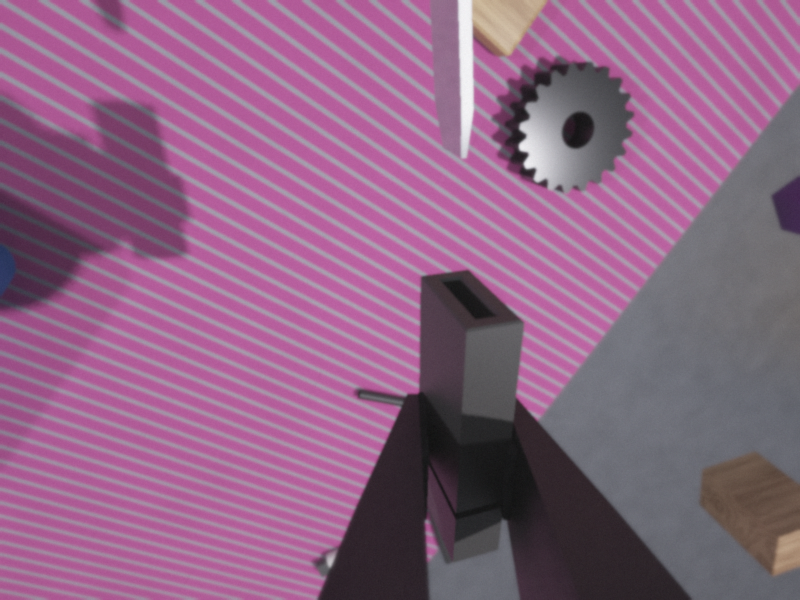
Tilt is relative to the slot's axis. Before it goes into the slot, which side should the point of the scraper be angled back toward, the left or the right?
It should be angled back toward the left.

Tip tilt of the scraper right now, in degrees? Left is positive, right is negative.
-4°

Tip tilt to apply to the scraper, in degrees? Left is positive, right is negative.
+4°

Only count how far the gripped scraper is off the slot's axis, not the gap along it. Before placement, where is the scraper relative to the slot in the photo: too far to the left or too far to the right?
It's too far to the left.

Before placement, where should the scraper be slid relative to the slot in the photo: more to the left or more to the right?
It should be slid more to the right.

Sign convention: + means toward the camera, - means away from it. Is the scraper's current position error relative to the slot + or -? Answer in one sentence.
The error is -.
